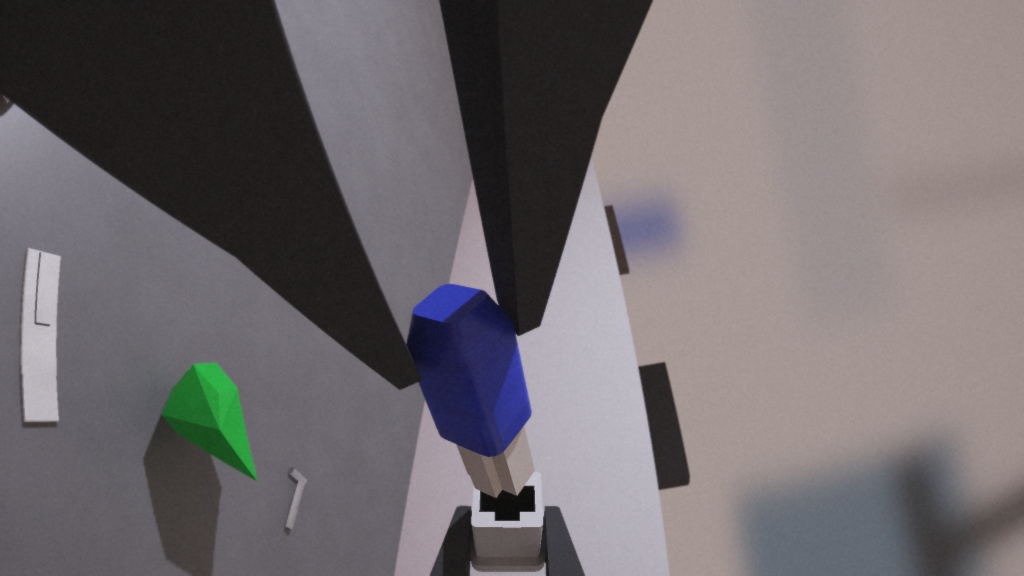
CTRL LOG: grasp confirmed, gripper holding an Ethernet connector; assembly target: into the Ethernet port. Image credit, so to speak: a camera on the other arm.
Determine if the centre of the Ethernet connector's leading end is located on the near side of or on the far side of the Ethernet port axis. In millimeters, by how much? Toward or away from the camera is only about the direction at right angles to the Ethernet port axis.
1.3 mm to the near side
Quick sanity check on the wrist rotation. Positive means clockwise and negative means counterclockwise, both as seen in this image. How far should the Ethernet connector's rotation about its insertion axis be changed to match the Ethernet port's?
-32.2°
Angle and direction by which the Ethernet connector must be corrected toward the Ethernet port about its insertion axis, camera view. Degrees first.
32.2° counterclockwise
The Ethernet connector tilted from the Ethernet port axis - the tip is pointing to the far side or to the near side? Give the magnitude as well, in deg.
3.3° to the near side
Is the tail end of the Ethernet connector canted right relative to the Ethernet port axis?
no
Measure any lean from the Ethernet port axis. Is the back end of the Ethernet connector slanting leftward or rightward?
It slants leftward.
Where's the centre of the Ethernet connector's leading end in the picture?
[501, 473]
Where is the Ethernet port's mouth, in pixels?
[507, 498]
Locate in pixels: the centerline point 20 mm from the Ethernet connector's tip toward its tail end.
[479, 403]
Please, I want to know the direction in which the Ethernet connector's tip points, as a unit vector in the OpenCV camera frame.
[0.17, 0.84, 0.51]
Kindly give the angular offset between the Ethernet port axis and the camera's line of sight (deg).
30.7
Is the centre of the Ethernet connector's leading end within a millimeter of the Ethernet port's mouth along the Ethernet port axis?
no
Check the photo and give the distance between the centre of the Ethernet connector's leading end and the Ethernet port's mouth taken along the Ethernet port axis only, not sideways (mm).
12.0
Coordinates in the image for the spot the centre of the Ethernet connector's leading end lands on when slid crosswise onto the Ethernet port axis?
[506, 468]
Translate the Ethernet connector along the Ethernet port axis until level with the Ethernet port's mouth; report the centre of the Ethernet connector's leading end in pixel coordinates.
[502, 503]
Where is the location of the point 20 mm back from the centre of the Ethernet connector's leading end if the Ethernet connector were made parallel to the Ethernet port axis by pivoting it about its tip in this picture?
[499, 407]
